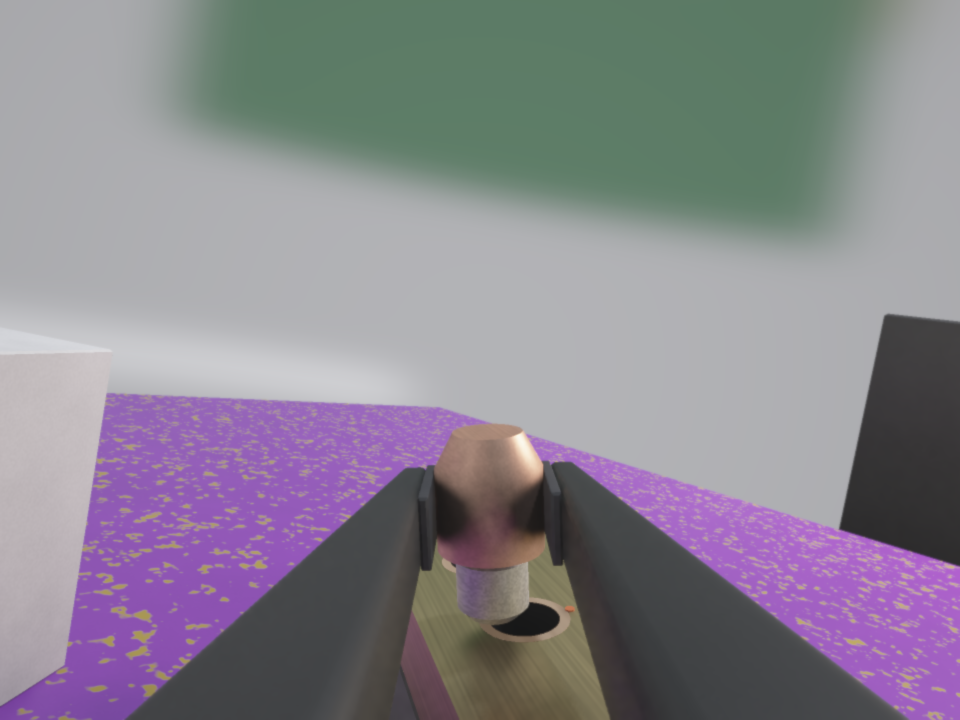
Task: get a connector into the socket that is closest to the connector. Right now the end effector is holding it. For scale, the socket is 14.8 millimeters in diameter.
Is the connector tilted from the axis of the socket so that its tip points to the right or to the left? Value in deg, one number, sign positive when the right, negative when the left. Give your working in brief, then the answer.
Tip at [493, 612]
30 mm back along its center line: [488, 467]
If it were straight, that would be at [487, 467]
The difference has a component of 0.9 px to the right
At about 5.08 px/mm, that's 0.9 / 5.08 = 0.2 mm
Its rear end leans asin(0.2 / 30) = 0° that way
Answer: 0

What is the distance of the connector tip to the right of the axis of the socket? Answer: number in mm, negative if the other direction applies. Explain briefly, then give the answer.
Tip at [493, 612], socket at [524, 618]
Gap along the axis ≈ 3.1 mm
Pushed straight in, it lands at [494, 626]
Its miss has a component of 30.6 px to the left
Scale that way ≈ 4.89 px/mm
Offset = 30.6 / 4.89 = 6.3 mm
Answer: -6.3

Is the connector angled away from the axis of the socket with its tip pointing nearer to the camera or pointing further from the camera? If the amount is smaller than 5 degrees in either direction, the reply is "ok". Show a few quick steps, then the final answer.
Tip at [493, 612]
30 mm back along its center line: [488, 467]
If it were straight, that would be at [487, 467]
The difference has a component of 0.2 px nearer to the camera
At about 1.39 px/mm, that's 0.2 / 1.39 = 0.1 mm
Its rear end leans asin(0.1 / 30) = 0° that way
Answer: ok

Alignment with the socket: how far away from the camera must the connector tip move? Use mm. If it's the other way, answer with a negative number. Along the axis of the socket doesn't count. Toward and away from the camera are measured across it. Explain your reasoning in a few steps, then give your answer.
Tip at [493, 612], socket at [524, 618]
Gap along the axis ≈ 3.1 mm
Pushed straight in, it lands at [494, 626]
Its miss has a component of 7.7 px nearer to the camera
Scale that way ≈ 2.42 px/mm
Offset = 7.7 / 2.42 = 3.2 mm
Answer: 3.2

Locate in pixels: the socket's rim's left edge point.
[488, 619]

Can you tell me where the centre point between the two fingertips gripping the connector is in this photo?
[489, 494]

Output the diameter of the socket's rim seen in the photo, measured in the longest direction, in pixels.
71

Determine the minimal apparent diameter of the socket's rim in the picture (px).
35

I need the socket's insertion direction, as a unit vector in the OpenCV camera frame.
[0.04, 0.99, 0.12]
